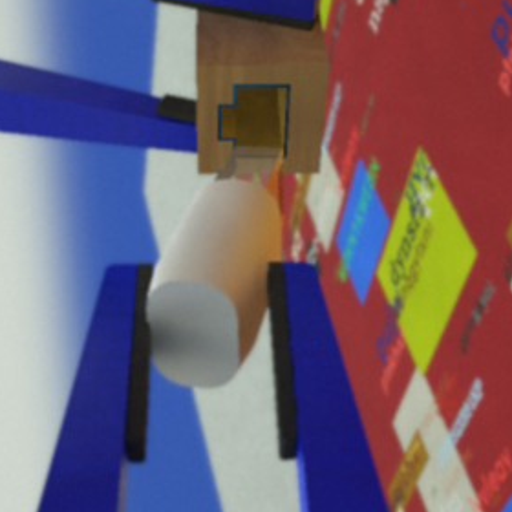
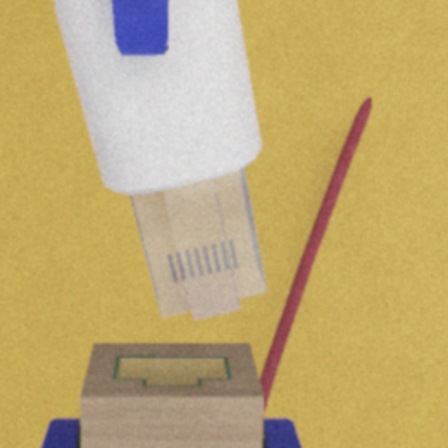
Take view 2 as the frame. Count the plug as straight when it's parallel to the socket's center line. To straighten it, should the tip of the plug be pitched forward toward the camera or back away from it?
The tip should be pitched forward toward the camera.

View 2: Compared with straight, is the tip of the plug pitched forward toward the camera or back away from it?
The tip is pitched back away from the camera.

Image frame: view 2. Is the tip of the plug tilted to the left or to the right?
The tip is tilted to the right.

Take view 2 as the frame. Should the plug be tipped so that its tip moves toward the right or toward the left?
Its tip should move toward the left.

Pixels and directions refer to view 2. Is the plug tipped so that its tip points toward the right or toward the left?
Its tip points toward the right.

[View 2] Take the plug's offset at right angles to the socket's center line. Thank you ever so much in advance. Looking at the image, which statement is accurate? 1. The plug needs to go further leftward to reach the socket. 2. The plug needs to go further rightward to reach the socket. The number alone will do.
1

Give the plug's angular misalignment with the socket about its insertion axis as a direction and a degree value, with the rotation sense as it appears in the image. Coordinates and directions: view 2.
anticlockwise 4 deg

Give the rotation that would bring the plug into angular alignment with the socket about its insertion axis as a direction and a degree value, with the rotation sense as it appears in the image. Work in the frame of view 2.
clockwise 4 deg

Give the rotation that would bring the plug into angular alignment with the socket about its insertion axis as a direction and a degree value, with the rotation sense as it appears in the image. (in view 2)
clockwise 4 deg
